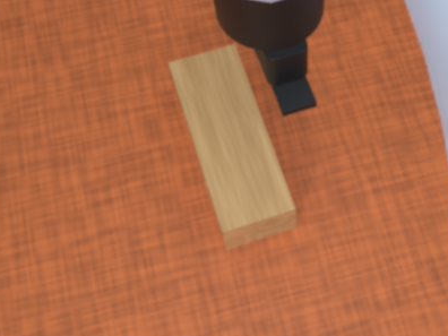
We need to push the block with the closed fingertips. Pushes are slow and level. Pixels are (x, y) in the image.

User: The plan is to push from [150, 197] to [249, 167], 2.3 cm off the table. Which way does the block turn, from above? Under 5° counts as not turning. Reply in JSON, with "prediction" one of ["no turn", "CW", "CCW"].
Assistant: {"prediction": "CCW"}
